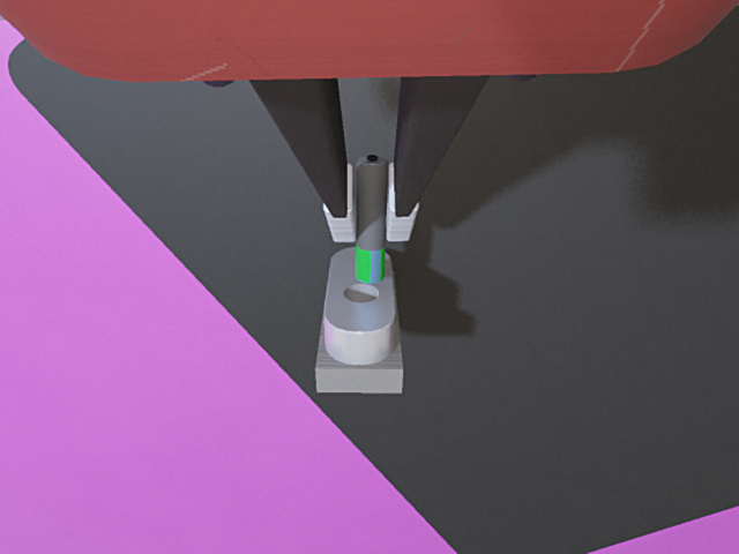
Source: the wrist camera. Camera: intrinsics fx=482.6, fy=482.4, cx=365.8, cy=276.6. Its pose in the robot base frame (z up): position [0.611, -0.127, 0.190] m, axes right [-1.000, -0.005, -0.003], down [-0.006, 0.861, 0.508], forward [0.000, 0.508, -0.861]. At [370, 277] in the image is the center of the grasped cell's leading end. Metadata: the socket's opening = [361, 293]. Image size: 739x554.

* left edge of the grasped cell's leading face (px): [356, 277]
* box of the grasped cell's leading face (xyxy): [356, 270, 383, 284]
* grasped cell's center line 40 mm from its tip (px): [372, 172]
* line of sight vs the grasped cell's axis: 59°
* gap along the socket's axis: 4.4 mm
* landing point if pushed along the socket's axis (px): [369, 287]
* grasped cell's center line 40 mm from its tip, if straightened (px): [371, 172]

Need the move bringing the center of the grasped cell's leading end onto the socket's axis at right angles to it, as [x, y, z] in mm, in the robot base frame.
[3.2, 0.0, 3.9]

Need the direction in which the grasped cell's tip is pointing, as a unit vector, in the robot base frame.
[0.01, 1.00, 0.00]

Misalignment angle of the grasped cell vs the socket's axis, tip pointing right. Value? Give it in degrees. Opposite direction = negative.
0

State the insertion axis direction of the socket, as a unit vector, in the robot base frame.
[0.00, 1.00, 0.00]

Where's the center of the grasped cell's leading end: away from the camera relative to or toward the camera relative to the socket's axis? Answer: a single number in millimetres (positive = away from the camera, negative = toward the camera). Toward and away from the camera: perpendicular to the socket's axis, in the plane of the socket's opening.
3.9

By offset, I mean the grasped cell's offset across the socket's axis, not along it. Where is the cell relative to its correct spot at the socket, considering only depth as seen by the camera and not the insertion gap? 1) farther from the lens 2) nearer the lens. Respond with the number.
1

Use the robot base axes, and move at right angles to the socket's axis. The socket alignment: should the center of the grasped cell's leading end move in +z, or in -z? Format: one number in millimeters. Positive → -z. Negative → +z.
-3.9

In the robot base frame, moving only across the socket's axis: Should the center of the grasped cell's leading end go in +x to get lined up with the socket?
yes
